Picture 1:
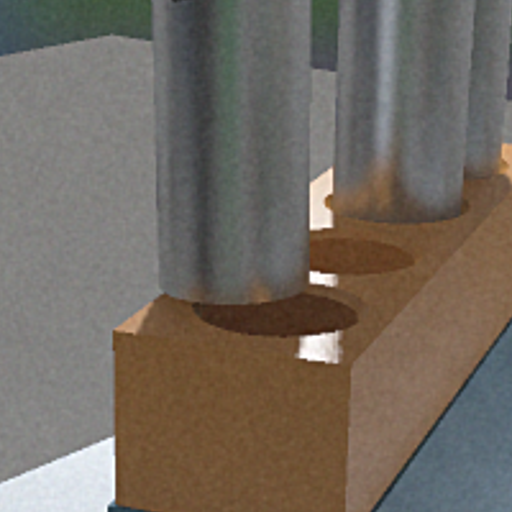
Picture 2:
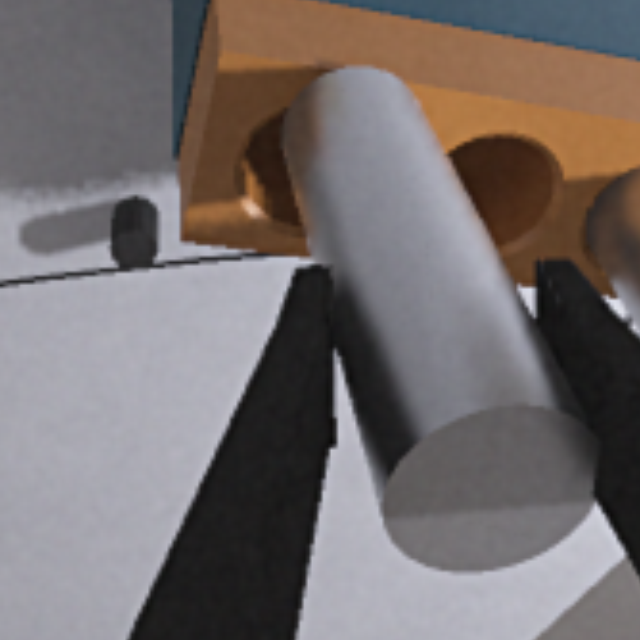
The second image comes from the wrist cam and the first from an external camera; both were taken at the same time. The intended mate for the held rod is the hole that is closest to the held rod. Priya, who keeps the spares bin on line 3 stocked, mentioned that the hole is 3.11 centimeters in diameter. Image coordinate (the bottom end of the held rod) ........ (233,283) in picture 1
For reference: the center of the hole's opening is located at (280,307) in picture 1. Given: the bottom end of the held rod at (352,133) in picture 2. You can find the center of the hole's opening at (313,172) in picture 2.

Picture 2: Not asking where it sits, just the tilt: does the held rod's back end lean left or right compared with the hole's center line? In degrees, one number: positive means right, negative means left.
3
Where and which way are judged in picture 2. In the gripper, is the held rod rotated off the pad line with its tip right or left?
Left
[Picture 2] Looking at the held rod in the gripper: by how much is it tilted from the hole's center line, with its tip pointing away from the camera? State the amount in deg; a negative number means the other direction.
1
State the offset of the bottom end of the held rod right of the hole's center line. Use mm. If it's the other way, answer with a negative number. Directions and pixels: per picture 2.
10.2
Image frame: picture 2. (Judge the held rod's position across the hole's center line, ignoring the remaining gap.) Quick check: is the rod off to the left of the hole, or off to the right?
It's off to the right.
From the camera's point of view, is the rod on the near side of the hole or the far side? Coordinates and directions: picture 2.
The near side.
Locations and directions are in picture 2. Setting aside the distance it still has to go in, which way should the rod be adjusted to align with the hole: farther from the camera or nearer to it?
Farther
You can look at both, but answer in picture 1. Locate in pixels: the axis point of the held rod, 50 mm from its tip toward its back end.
(231,34)
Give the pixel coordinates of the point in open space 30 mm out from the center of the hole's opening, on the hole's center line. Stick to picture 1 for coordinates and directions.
(283,159)
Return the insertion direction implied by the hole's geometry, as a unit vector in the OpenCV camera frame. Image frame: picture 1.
[0.01, 0.93, 0.37]
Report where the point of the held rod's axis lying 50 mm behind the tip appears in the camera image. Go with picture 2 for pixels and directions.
(405,266)
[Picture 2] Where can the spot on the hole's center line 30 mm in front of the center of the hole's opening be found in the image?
(331,252)
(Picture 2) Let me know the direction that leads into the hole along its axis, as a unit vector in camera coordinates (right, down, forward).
[-0.12, -0.54, 0.83]
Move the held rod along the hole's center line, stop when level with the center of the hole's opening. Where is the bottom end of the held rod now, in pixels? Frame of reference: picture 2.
(351,129)
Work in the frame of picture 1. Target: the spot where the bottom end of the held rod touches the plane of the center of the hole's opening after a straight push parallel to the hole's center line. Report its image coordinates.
(233,291)
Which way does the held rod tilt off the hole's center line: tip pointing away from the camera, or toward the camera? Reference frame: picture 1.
Toward
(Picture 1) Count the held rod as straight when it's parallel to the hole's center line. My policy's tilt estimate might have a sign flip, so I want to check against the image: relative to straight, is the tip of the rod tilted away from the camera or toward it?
The tip is tilted toward the camera.
